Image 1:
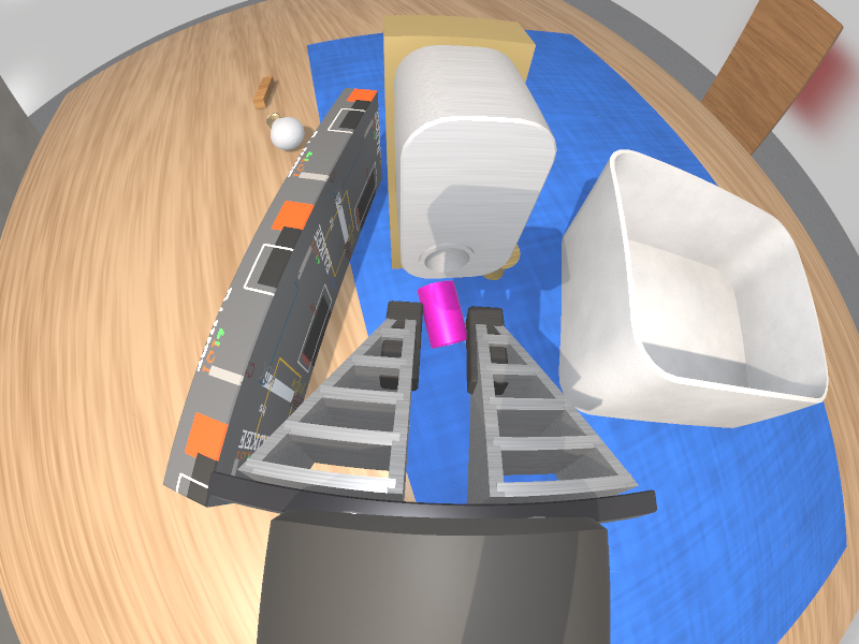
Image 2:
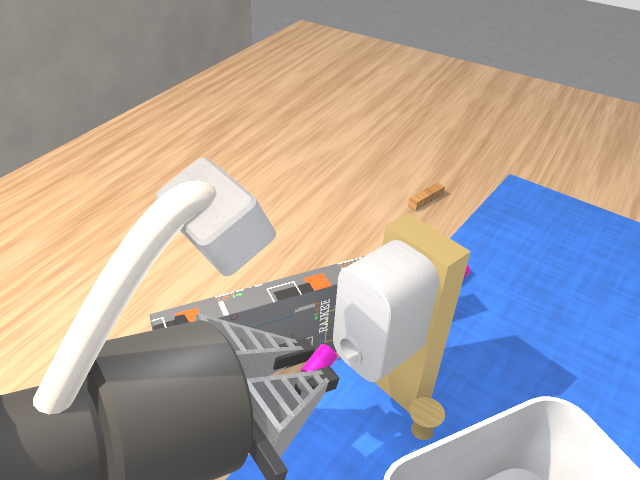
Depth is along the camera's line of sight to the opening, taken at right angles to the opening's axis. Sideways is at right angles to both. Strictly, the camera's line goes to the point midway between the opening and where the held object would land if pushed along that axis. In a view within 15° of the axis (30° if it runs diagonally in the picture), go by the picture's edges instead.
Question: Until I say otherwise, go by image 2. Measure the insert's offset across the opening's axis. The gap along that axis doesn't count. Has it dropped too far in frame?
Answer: No

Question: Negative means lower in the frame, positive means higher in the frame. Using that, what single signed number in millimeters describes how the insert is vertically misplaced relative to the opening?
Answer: +5.9 mm

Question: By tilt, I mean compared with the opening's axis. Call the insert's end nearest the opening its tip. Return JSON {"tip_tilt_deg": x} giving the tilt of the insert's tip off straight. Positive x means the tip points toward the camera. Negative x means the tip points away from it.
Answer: {"tip_tilt_deg": 9}

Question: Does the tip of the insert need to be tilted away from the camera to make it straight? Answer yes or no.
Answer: yes

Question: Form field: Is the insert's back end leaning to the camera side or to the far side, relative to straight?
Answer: The back end leans 9° to the far side.

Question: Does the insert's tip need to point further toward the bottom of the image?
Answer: Yes
